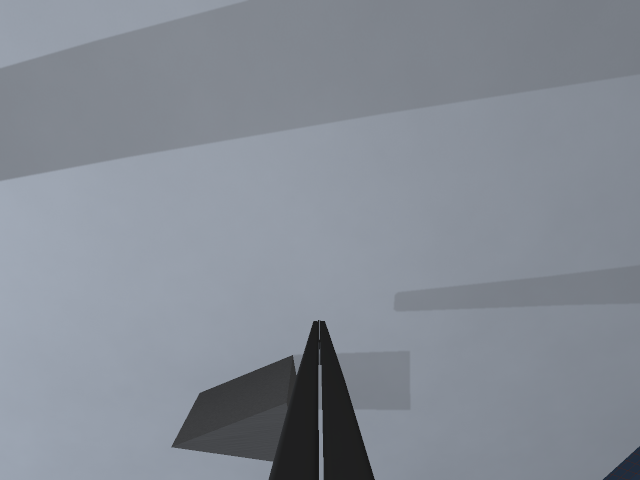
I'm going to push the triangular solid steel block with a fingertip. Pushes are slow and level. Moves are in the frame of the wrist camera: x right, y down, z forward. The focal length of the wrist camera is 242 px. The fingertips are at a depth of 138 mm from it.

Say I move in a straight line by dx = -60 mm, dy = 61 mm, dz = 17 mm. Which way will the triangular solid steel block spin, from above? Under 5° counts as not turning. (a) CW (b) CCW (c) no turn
b

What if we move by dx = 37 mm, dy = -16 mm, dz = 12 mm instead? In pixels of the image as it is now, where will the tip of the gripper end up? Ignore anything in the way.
[379, 296]

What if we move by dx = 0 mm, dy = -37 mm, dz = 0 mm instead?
[319, 265]

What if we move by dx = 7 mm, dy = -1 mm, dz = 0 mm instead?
[331, 329]

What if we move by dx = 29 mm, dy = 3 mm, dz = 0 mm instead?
[370, 336]
